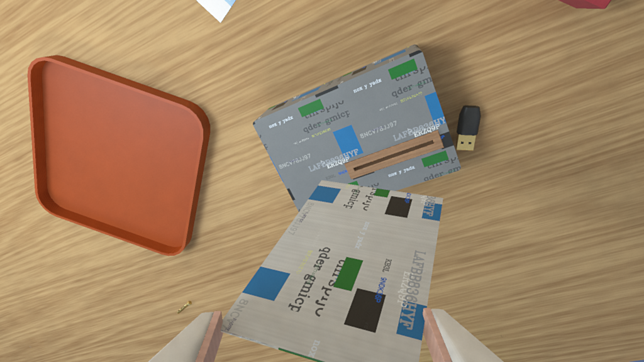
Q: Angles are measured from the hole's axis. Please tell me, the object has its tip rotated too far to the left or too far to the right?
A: Too far to the right.
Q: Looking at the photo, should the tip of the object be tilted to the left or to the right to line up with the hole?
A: To the left.
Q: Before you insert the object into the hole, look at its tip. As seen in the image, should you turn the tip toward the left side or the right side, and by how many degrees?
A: The left side, 11 degrees
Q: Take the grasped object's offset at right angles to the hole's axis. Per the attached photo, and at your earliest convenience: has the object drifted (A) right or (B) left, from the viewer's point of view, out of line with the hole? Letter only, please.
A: B
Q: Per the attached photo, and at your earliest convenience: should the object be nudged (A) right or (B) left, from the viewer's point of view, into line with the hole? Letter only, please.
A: A
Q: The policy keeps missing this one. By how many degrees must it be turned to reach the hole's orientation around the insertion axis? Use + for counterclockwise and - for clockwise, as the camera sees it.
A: 24°
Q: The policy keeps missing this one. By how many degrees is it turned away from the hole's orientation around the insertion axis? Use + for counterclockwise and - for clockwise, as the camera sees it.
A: -24°
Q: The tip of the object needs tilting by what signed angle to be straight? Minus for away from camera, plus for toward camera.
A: -4°
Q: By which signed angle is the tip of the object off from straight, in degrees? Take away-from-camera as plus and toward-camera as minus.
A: -4°
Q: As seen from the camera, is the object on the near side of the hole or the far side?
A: near
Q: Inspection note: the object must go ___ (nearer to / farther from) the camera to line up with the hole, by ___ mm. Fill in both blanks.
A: Farther from, 18.9 mm
